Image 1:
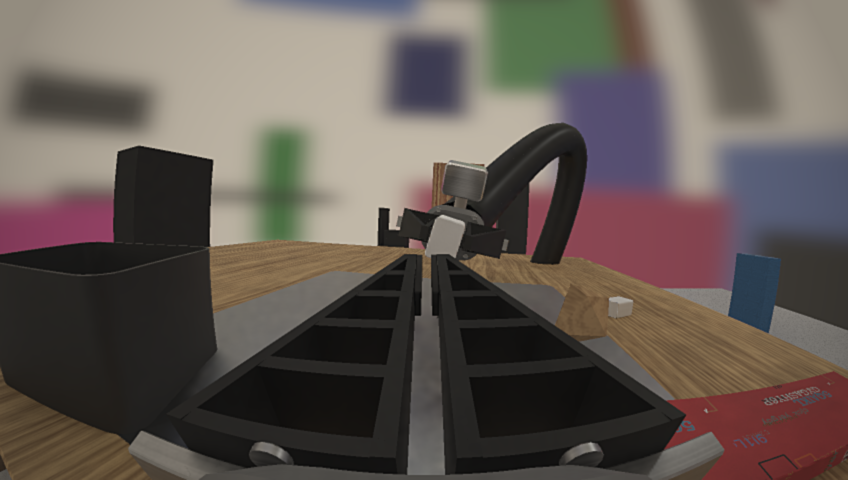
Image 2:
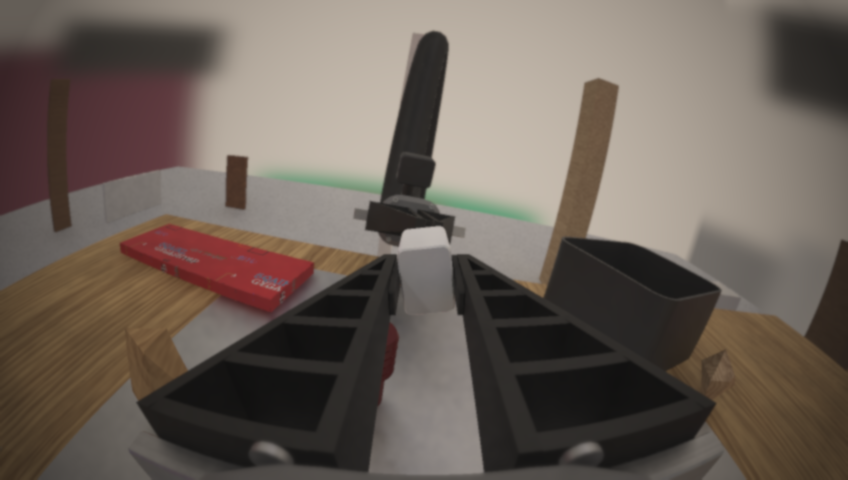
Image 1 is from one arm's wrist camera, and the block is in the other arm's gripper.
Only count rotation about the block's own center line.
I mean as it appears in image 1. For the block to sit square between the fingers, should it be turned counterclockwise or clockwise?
counterclockwise
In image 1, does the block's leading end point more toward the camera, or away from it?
toward
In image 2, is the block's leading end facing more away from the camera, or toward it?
away
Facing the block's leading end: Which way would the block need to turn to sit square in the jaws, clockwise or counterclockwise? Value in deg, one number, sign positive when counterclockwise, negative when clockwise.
5.9
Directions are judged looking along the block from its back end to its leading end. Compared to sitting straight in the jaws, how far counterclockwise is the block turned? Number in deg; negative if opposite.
5.9
